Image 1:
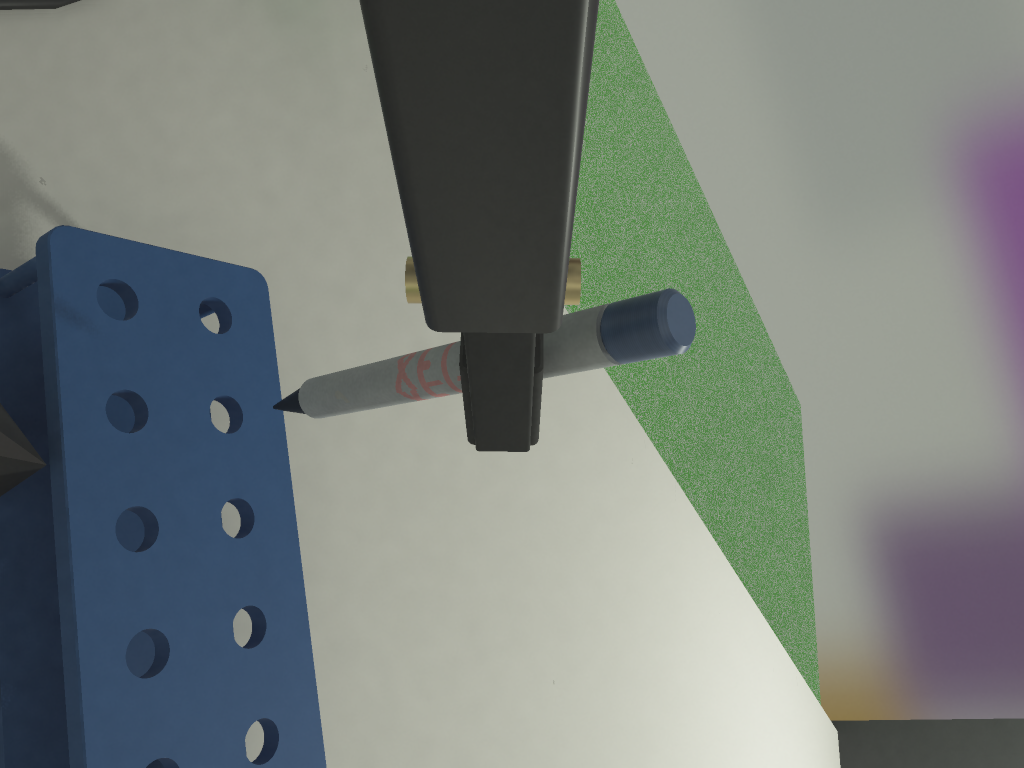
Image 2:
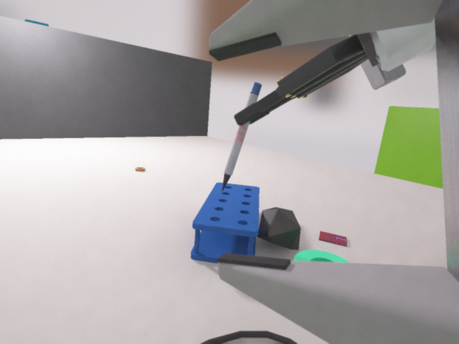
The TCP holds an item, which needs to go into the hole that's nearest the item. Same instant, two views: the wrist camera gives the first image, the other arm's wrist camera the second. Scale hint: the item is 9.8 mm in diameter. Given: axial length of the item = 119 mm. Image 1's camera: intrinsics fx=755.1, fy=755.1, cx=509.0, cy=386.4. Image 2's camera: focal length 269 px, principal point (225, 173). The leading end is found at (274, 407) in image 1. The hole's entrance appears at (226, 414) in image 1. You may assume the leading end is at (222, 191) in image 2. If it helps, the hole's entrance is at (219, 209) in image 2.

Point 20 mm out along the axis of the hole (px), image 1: (276, 397)
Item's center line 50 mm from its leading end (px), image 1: (393, 381)
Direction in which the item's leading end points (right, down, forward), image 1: [-0.71, 0.13, 0.69]
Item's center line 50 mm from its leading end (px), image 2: (236, 147)
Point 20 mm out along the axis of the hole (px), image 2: (220, 191)
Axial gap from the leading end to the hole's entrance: 20 mm
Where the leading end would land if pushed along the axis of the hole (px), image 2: (220, 208)
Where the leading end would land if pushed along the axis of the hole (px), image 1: (223, 423)
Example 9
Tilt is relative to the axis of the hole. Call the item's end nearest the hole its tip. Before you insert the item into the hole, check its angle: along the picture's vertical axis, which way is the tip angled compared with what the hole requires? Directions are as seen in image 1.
Up
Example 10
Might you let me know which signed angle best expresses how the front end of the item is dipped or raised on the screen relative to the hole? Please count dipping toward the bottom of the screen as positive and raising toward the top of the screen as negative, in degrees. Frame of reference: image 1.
-2.9°
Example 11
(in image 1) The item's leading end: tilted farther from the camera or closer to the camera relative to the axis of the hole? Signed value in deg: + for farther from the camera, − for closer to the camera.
14.1
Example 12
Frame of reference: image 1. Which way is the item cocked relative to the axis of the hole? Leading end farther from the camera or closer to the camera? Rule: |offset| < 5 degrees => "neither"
Farther
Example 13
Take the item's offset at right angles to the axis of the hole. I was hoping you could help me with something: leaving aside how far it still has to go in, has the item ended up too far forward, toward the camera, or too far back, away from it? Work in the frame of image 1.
forward
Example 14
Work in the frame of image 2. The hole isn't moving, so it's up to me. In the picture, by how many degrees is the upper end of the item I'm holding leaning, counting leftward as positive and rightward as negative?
-13.4°
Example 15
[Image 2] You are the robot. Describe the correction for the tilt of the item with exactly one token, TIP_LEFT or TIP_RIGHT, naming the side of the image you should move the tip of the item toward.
TIP_RIGHT
